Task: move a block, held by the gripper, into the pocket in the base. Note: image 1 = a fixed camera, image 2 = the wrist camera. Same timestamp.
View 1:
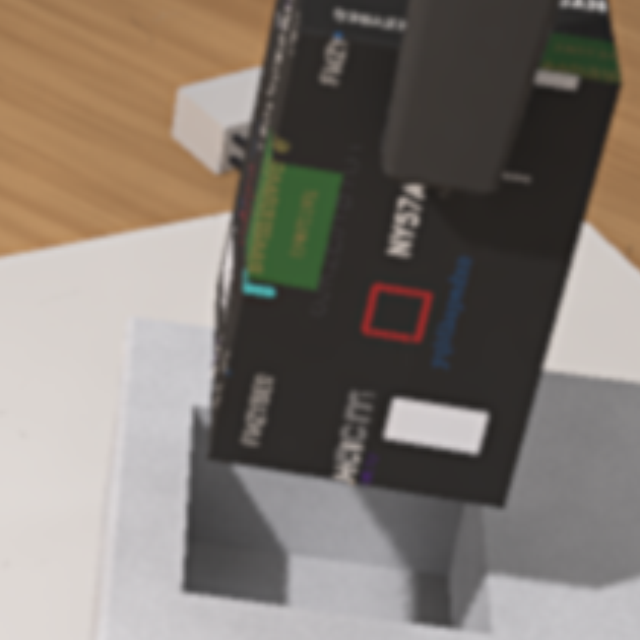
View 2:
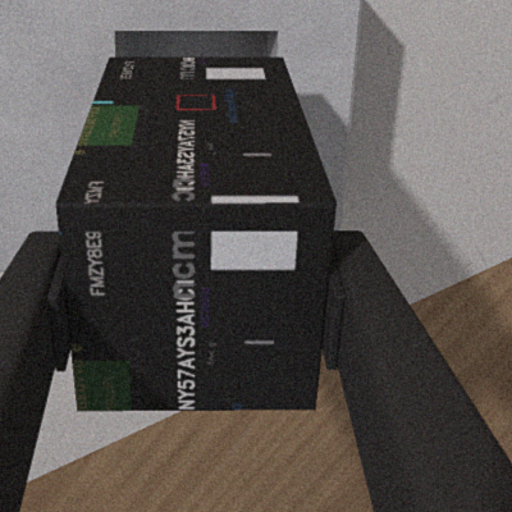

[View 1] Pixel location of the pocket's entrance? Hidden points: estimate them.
(335, 514)
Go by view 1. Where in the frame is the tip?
(353, 396)
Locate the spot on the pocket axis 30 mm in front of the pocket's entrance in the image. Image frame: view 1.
(365, 350)
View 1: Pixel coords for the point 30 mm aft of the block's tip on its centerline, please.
(394, 224)
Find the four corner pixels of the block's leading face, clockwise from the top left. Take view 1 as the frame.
(218, 293), (486, 337), (500, 508), (210, 460)
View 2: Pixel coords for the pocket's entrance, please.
(196, 108)
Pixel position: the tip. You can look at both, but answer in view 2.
(196, 135)
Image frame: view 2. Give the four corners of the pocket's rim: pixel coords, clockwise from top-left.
(114, 30), (278, 30), (271, 178), (121, 179)
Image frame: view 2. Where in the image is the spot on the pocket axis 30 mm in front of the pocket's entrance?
(196, 150)
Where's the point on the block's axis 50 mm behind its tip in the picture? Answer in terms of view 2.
(196, 246)
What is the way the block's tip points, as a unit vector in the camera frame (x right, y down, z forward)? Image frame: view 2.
[-0.01, -0.43, 0.90]
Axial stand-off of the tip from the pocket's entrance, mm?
21.7 mm
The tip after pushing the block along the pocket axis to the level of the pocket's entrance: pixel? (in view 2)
(196, 106)
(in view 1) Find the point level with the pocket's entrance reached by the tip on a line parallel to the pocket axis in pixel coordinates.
(331, 514)
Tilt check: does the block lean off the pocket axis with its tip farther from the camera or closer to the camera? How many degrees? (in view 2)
closer, 2°
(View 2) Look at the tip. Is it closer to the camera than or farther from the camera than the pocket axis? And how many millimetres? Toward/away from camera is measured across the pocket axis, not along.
closer, 0.5 mm
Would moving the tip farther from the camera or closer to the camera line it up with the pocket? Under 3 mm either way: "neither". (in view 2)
neither
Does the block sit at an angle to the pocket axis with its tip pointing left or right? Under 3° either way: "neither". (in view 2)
neither
